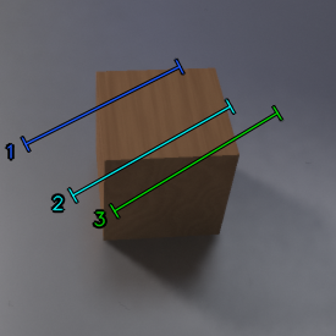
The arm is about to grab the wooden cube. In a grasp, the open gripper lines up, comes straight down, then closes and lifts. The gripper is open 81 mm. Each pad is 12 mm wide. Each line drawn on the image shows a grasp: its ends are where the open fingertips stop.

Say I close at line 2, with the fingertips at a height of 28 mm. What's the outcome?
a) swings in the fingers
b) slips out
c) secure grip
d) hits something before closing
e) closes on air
c
